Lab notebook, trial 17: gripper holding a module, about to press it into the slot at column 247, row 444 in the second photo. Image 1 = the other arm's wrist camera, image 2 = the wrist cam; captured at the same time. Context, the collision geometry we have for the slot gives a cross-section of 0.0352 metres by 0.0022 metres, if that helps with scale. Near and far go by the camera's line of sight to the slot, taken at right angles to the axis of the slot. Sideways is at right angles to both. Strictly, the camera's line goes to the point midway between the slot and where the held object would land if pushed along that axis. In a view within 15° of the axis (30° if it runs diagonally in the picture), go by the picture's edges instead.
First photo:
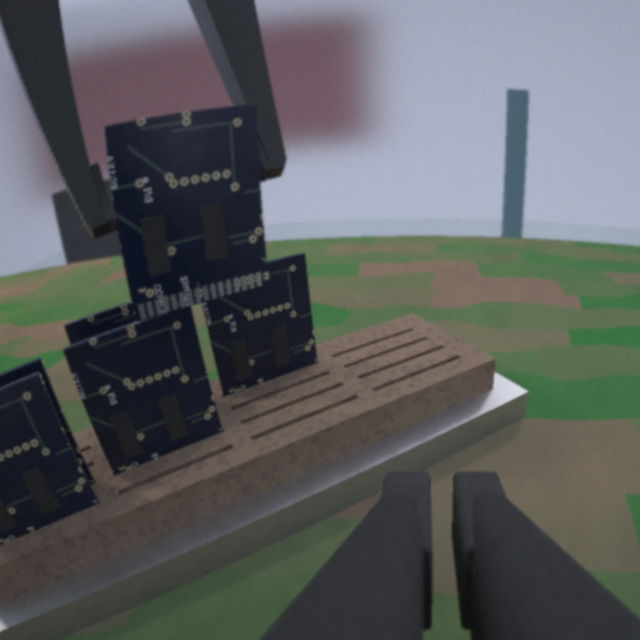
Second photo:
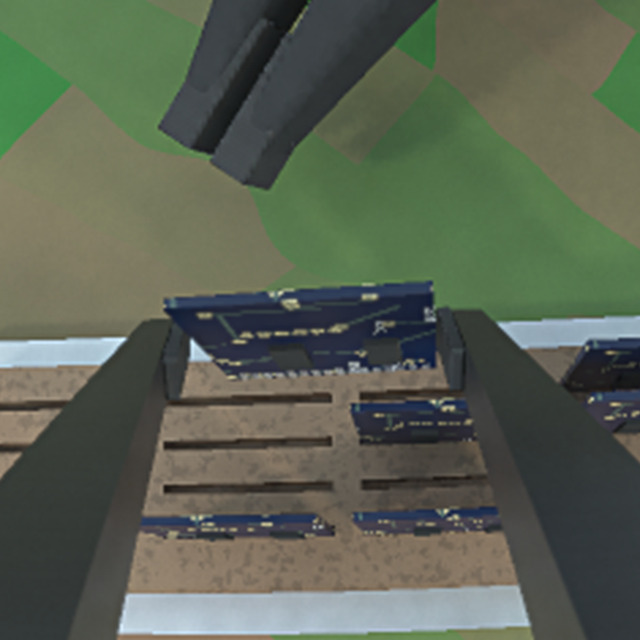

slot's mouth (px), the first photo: (293, 402)
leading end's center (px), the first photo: (203, 301)
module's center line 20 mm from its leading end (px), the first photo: (191, 220)
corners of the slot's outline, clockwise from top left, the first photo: (239, 421), (341, 382), (345, 384), (241, 424)
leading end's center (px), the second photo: (333, 370)
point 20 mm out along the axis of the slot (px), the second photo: (230, 429)
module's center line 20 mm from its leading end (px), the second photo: (319, 341)
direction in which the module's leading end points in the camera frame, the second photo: [0.10, 0.27, 0.96]
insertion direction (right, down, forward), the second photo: [0.07, 0.26, 0.96]
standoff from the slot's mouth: 41 mm
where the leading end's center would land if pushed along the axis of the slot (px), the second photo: (348, 411)
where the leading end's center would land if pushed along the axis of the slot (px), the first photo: (236, 437)
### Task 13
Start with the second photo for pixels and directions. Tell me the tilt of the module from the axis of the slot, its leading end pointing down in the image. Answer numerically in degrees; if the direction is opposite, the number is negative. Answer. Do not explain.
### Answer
0
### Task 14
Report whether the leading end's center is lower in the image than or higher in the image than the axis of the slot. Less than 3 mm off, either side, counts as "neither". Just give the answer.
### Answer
higher
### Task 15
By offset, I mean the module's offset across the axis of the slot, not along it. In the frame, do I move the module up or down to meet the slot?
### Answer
down
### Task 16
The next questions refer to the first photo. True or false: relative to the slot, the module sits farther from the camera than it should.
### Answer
False
